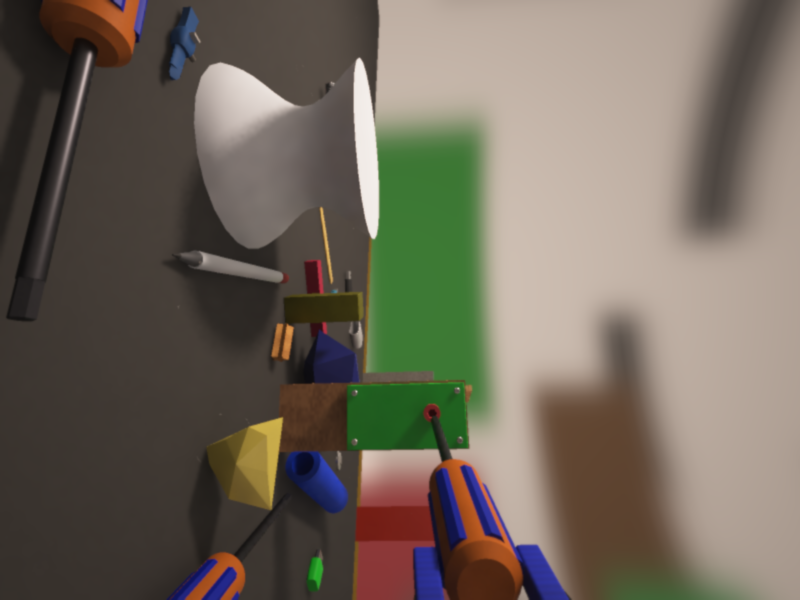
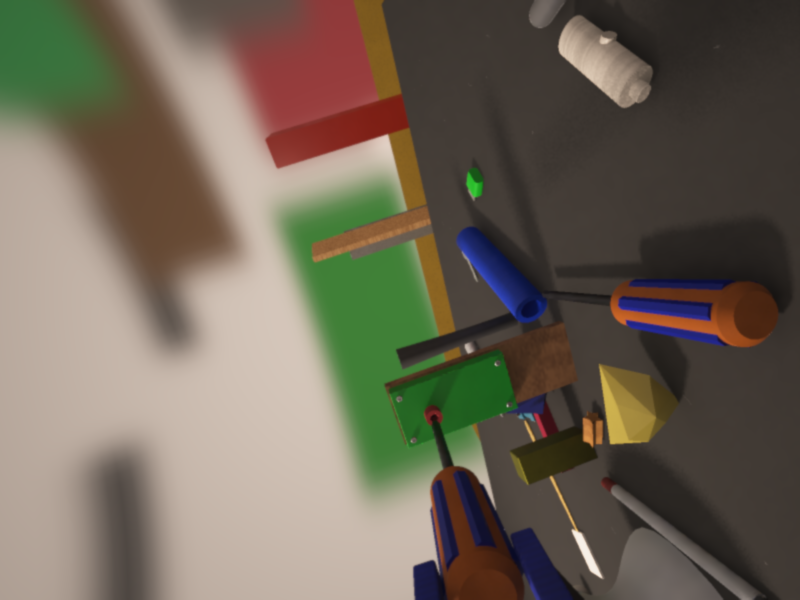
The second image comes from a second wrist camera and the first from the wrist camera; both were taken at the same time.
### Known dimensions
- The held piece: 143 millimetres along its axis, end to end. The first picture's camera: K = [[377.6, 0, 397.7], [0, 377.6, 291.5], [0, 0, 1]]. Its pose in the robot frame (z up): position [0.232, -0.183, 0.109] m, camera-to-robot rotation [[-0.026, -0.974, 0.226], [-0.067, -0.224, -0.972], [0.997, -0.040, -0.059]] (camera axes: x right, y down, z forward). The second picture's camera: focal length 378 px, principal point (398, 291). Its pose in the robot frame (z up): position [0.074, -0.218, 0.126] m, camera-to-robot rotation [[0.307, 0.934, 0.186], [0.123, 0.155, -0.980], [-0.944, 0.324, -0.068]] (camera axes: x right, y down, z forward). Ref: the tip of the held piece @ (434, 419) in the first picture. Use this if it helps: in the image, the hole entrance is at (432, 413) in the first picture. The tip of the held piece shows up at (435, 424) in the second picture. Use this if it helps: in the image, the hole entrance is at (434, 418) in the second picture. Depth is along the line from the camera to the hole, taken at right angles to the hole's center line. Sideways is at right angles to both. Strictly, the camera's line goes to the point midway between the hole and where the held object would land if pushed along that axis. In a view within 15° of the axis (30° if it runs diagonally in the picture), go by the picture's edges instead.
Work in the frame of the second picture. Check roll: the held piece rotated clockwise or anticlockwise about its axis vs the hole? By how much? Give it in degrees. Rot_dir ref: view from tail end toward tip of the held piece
Hard to tell from this view: somewhere between 11 deg clockwise and 17 deg anticlockwise. I'd look again from closer, or from another side.
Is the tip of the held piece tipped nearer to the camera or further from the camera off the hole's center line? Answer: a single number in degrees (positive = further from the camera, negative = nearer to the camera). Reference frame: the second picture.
12
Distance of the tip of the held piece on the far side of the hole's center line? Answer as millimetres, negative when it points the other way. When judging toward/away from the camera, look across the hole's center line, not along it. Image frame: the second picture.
-3.1
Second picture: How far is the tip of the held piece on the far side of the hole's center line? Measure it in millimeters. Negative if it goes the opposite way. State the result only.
-3.1
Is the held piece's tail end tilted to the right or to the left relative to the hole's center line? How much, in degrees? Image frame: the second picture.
2 deg left
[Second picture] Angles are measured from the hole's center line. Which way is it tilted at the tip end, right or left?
right
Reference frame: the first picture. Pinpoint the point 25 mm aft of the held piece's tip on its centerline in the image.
(438, 433)
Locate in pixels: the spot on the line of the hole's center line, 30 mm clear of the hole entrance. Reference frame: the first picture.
(433, 417)
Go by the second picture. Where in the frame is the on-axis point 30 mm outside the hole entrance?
(445, 442)
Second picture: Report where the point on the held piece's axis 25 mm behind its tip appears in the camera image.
(439, 438)
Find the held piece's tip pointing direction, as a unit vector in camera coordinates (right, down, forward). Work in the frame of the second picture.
[0.00, 0.02, 1.00]
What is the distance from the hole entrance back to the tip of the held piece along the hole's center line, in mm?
12.4
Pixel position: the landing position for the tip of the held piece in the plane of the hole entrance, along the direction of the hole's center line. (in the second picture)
(431, 415)
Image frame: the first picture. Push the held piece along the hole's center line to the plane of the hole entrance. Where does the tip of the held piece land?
(434, 417)
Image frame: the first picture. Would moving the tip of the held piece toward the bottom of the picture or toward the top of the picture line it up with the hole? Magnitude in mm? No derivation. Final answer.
2.9 mm up
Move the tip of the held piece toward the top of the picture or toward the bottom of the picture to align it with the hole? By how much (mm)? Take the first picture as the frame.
2.9 mm up
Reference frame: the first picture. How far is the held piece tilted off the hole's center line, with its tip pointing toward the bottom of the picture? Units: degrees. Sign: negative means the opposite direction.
-12
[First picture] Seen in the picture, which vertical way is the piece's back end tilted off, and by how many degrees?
Down, 12°
